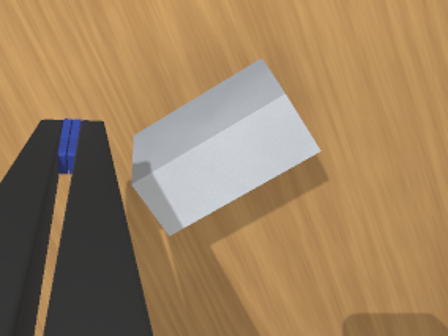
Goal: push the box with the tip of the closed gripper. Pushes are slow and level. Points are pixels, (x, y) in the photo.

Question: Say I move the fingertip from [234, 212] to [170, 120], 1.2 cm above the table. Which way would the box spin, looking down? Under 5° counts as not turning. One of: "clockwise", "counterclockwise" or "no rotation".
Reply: clockwise
